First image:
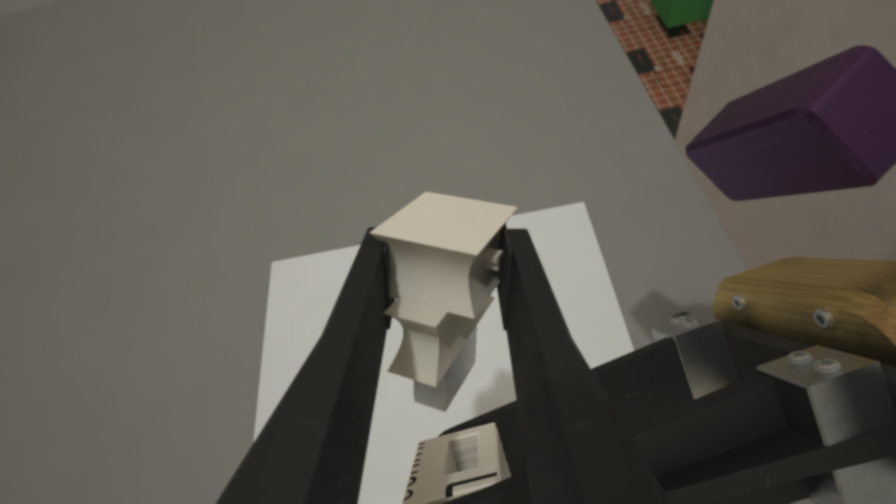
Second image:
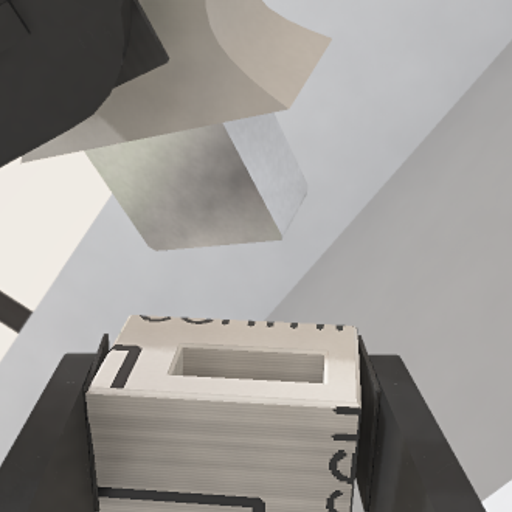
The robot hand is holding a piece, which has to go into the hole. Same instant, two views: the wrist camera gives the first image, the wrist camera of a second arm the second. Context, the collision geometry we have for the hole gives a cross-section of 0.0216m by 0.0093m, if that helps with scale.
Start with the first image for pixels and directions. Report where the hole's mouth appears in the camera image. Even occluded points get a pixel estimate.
(461, 451)
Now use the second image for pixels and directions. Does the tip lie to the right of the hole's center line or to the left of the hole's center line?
Left
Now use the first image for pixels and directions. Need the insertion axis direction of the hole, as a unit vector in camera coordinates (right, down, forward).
[0.28, 0.96, 0.03]
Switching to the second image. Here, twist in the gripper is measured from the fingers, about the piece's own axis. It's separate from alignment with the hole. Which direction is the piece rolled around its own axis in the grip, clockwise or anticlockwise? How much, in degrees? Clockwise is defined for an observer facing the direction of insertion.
Clockwise, 23.5°
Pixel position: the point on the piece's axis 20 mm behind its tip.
(150, 88)
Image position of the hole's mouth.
(250, 362)
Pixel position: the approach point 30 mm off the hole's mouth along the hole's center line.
(252, 151)
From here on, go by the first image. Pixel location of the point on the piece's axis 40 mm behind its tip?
(447, 254)
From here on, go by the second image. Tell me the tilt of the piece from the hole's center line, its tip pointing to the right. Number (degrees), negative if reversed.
+26.0
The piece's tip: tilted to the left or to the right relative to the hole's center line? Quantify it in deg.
Right, 26.0°
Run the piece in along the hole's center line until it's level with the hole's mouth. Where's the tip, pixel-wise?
(229, 366)
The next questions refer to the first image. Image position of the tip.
(446, 382)
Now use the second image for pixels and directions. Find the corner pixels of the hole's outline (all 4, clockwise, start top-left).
(182, 344), (324, 351), (323, 381), (171, 373)
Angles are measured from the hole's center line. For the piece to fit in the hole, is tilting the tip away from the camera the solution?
No
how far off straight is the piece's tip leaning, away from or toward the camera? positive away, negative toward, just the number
+15.6°
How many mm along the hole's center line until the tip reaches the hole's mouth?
21.1 mm
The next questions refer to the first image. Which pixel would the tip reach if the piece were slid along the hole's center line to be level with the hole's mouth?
(467, 455)
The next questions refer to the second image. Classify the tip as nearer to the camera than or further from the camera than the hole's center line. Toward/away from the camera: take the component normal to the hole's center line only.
Nearer
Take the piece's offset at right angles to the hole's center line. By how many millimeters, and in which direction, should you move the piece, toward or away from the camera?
1.4 mm away from the camera
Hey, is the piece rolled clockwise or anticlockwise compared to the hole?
Clockwise
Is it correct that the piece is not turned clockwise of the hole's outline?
No
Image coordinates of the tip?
(228, 223)
